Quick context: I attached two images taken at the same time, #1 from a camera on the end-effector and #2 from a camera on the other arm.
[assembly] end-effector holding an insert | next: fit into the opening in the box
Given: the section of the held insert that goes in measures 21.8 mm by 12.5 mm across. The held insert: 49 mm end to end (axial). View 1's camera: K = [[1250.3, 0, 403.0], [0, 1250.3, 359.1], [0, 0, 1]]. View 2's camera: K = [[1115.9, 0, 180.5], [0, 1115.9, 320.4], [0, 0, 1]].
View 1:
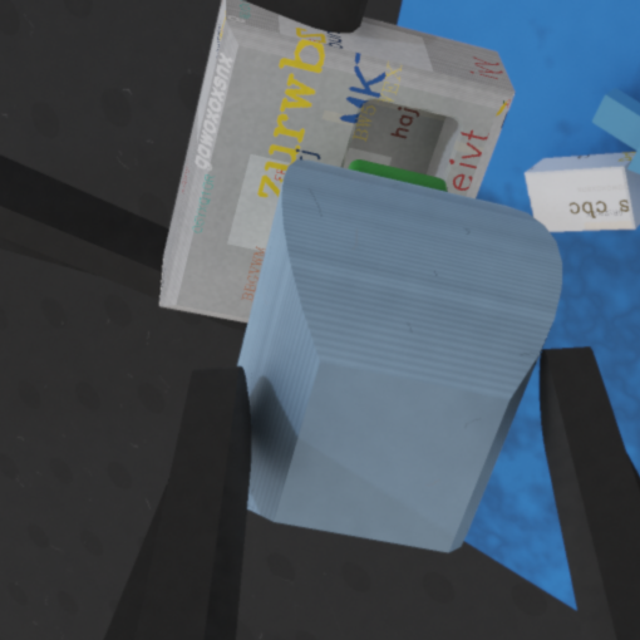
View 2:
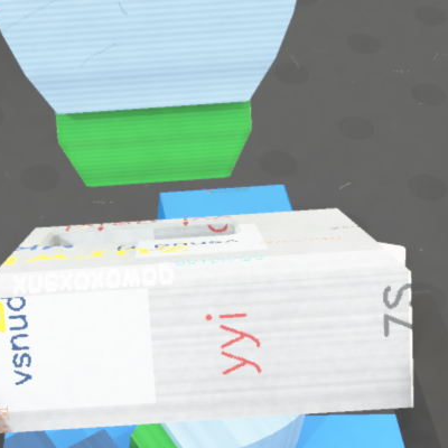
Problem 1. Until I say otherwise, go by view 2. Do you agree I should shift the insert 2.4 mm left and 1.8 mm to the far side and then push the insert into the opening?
Not yet. Tilt the insert's tail end 4° to the far side, pivoting on its tip. Then make that move, and push it straight in.
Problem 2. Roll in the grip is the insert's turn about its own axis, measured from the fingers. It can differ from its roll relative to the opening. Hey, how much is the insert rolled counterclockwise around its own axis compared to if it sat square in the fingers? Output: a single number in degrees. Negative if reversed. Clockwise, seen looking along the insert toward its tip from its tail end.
-18
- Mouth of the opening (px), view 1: [389, 186]
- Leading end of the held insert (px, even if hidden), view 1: [377, 224]
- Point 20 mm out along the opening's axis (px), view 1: [406, 263]
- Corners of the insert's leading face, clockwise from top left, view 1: [357, 160], [429, 176], [395, 284], [327, 269]
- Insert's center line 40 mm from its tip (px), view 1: [385, 407]
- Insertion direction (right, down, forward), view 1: [-0.11, -0.58, 0.80]
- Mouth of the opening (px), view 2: [141, 232]
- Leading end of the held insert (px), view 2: [157, 175]
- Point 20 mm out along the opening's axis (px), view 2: [129, 63]
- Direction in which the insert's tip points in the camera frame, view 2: [0.06, 0.96, 0.29]
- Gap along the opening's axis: 6.9 mm
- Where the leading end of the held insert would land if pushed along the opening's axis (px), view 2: [161, 232]
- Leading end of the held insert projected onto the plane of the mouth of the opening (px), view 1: [372, 199]
